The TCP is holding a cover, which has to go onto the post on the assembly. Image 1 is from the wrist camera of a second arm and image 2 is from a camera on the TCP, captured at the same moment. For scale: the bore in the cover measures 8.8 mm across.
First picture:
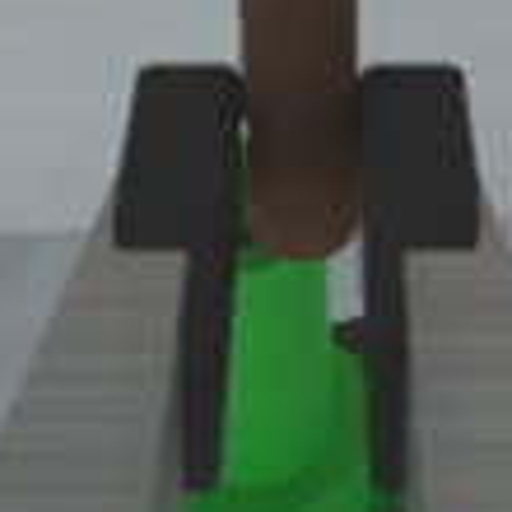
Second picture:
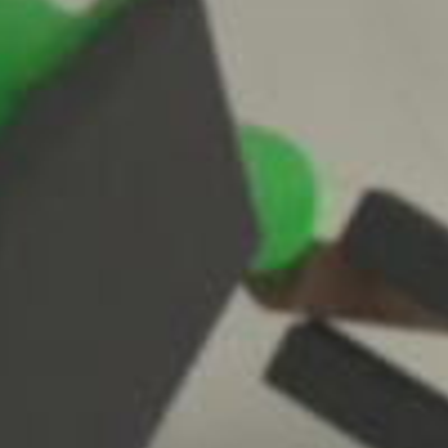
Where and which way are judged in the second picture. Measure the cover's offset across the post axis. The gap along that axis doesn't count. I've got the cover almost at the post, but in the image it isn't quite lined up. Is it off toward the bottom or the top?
top
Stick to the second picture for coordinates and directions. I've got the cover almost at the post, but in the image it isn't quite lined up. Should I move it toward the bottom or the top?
bottom
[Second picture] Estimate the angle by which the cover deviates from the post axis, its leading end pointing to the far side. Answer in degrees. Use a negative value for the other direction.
-1
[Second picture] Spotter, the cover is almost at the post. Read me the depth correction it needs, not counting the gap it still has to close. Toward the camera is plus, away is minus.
+2 mm
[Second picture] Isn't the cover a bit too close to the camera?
No
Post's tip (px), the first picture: (303, 225)
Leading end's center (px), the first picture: (238, 202)
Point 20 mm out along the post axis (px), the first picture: (308, 407)
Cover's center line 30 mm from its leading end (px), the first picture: (253, 456)
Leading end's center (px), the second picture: (258, 200)
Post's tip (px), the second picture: (273, 269)
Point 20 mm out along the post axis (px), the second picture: (164, 245)
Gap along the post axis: 2 mm
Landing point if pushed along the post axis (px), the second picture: (267, 202)
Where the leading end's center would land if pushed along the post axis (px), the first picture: (237, 184)
